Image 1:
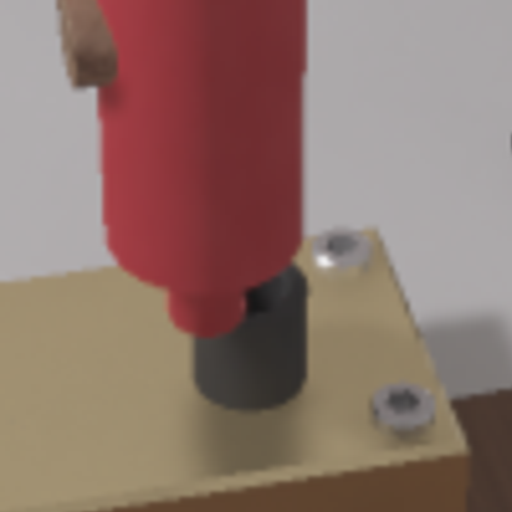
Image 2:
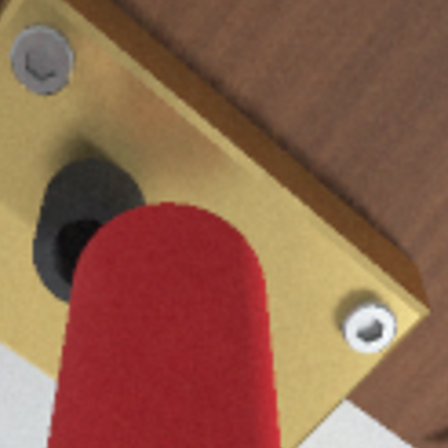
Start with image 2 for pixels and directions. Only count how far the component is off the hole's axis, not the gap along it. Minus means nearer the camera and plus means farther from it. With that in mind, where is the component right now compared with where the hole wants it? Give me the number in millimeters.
-3.0 mm

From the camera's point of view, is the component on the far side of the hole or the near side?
The near side

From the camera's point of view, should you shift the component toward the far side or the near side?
The far side

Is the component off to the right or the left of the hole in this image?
The right

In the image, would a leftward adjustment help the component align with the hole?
Yes
